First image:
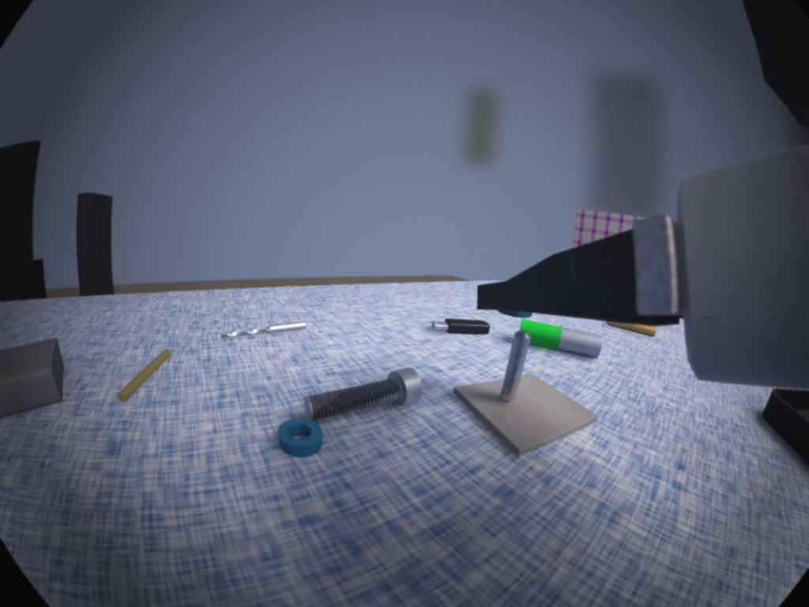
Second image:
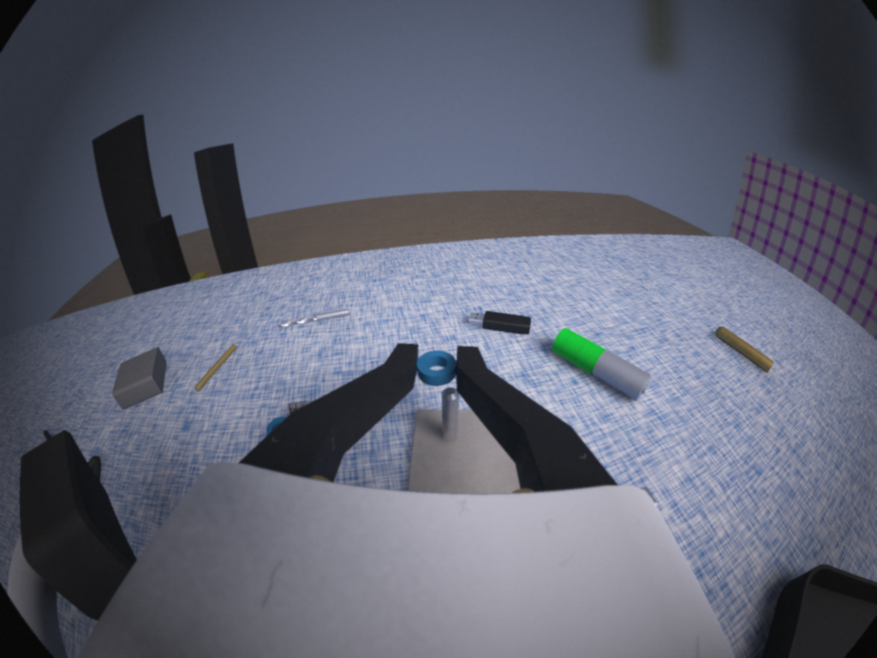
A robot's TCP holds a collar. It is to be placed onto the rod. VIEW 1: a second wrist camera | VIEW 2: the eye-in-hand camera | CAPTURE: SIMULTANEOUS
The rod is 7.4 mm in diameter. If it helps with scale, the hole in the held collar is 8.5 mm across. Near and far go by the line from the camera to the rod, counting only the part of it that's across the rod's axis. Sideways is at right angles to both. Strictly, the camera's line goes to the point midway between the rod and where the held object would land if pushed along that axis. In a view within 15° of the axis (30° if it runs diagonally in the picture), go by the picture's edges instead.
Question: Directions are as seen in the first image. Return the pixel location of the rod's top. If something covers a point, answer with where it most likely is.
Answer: [523, 331]
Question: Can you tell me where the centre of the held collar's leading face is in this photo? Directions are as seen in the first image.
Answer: [513, 312]
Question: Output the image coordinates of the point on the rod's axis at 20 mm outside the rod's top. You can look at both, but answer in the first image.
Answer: [532, 285]
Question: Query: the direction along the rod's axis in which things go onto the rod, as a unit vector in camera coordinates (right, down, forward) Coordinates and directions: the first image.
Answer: [-0.11, 0.97, 0.21]
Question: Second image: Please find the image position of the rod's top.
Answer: [450, 390]
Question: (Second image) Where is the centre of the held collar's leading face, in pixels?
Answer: [436, 373]
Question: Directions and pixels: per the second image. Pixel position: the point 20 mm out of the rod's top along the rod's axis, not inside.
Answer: [450, 354]
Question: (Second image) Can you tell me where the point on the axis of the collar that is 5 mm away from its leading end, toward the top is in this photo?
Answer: [436, 363]
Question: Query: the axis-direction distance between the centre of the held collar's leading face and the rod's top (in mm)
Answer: 7.8 mm
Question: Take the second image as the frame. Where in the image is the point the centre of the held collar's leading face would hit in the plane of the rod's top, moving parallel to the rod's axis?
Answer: [437, 386]
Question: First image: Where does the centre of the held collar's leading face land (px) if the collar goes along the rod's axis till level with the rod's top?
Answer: [510, 330]
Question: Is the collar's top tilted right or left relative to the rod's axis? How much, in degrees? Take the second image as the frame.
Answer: 0°
